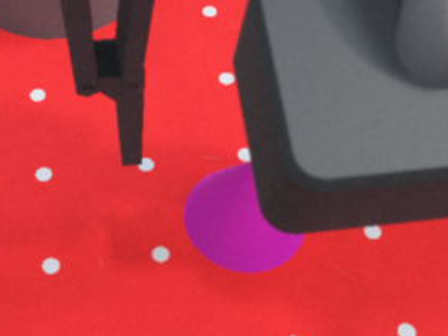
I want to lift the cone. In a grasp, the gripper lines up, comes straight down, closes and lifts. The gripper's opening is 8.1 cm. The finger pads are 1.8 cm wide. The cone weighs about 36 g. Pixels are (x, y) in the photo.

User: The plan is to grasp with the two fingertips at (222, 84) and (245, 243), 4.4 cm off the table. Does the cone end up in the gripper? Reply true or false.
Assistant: false
